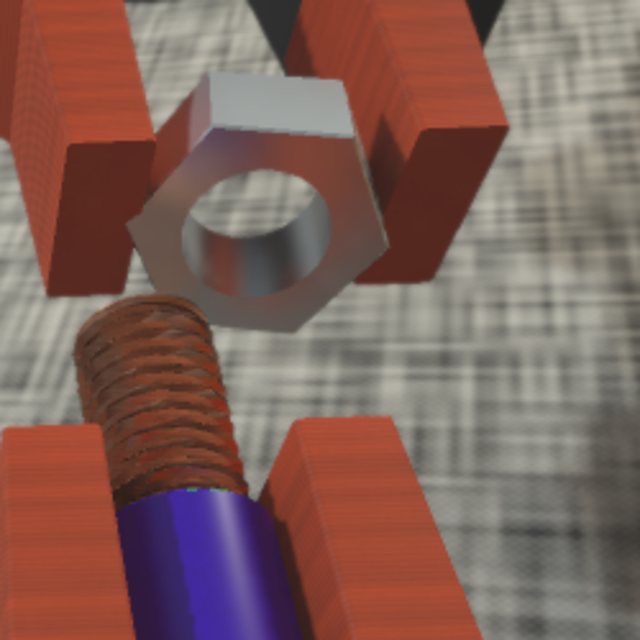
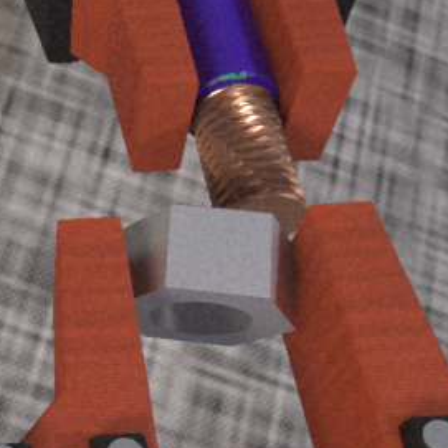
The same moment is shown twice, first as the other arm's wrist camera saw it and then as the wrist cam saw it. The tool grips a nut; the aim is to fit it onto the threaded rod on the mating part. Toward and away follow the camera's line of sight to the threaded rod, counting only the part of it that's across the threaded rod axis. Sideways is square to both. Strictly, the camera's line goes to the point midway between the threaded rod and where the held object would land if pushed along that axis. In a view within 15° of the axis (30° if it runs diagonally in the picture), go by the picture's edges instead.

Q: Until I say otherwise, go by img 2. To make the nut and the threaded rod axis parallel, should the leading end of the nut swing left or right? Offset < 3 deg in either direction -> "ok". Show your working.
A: Leading end at (205, 240)
10 mm back along its center line: (201, 298)
If it were straight, that would be at (217, 292)
The difference has a component of 16.8 px left
At about 6.51 px/mm, that's 16.8 / 6.51 = 2.6 mm
Its rear end leans asin(2.6 / 10) = 15° that way, so its leading end points right
=> left
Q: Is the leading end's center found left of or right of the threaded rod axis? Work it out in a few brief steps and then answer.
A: Leading end at (205, 240), threaded rod at (263, 222)
Gap along the axis ≈ 8.2 mm
Pushed straight on, it lands at (196, 201)
Its miss has a component of 59.5 px left
Scale that way ≈ 6.06 px/mm
Offset = 59.5 / 6.06 = 9.8 mm
=> left
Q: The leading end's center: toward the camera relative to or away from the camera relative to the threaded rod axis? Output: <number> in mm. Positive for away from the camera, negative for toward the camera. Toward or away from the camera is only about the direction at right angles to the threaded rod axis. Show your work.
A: Img 2: leading end at (205, 240), threaded rod at (263, 222)
Img 1: leading end at (255, 236), threaded rod at (140, 337)
Let g be the gap along the axis, d the offset away from img 2's camera, and s the offset to the right in img 2
s ≈ -9.8 mm
In img 2 it looks 0.3 mm out along the axis: 0.83 g + 0.56 d + 0.02 s = 0.3
In img 1 it looks 8.3 mm out along the axis: 0.77 g - 0.52 d + 0.38 s = 8.3
Solving: g = 8.1 mm, d = -11.1 mm
=> -11.1
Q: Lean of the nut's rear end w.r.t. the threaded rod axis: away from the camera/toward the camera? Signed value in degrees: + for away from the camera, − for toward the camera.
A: 9
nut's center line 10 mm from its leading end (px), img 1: (251, 192)
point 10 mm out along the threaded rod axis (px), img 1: (127, 273)
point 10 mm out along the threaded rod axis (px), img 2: (276, 269)
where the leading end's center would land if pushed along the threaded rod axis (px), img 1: (269, 289)
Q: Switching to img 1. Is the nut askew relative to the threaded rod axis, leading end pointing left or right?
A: left
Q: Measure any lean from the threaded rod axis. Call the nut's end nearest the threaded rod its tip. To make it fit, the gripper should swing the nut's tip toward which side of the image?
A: Right
